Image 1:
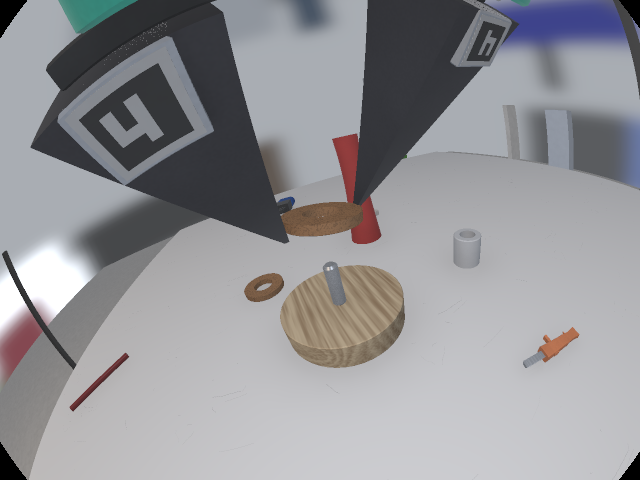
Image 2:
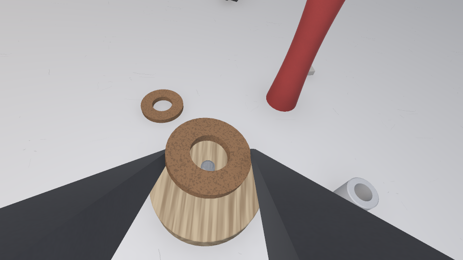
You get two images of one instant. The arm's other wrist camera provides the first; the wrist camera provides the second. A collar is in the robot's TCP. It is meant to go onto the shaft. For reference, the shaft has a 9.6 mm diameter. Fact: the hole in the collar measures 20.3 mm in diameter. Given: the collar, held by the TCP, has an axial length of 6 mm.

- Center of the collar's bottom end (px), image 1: [322, 221]
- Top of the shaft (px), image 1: [329, 264]
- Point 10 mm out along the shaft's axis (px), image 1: [325, 250]
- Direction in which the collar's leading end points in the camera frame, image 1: [0.12, 0.92, 0.36]
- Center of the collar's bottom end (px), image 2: [208, 157]
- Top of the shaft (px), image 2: [207, 165]
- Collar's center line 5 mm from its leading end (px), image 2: [210, 152]
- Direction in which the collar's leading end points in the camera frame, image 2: [-0.25, 0.56, 0.79]
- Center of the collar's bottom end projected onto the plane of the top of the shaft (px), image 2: [206, 181]
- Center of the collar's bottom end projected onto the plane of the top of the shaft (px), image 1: [335, 271]

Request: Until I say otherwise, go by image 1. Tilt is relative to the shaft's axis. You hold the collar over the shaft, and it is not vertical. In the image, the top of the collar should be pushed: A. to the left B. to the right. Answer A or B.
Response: A

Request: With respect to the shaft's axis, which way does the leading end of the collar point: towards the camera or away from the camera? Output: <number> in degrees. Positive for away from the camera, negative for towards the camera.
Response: -2

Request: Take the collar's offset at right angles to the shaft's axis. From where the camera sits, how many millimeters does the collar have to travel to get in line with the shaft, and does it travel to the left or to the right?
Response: 2 mm, to the left

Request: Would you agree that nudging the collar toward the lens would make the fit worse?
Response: Yes

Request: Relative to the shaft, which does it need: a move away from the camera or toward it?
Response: away
